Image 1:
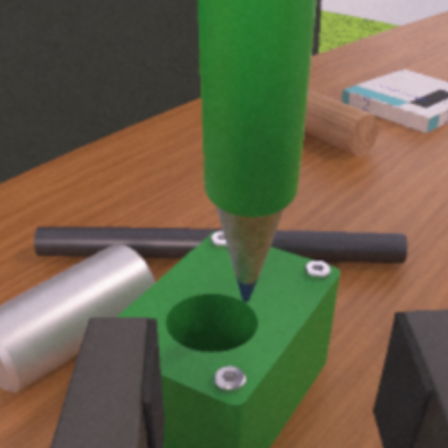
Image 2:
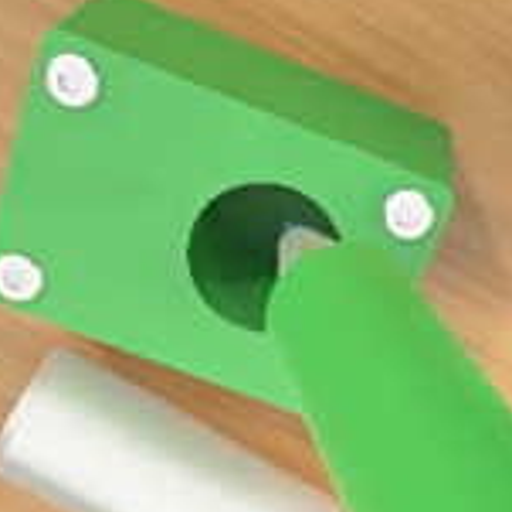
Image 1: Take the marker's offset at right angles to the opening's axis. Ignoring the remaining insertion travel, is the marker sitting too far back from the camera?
No.
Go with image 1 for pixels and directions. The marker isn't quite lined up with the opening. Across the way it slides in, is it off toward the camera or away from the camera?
toward
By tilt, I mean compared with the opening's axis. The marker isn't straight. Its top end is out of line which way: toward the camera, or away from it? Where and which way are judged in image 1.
toward
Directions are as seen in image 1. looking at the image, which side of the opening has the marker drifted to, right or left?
right
